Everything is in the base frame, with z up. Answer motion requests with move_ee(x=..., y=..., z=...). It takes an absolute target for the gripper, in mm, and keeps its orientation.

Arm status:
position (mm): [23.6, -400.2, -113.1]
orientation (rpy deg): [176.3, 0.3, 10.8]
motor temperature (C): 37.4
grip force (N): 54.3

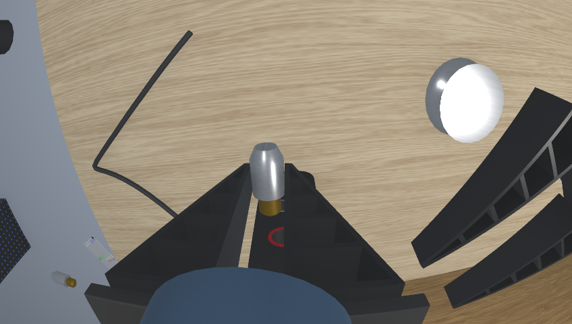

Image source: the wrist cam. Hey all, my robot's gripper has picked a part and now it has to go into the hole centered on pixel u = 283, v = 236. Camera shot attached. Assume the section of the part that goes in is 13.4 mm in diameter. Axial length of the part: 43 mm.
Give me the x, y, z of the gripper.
[23.6, -400.2, -113.1]
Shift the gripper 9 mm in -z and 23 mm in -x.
move_ee(x=0.6, y=-400.2, z=-122.1)
